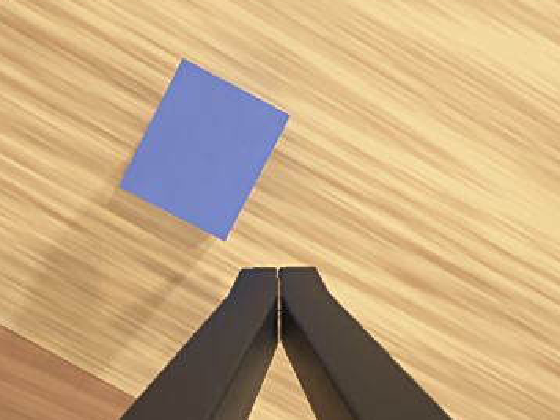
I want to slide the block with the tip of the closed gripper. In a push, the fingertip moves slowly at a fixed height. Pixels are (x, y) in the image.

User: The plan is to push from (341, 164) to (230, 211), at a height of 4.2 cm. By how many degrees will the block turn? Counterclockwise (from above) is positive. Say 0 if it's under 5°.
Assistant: -26
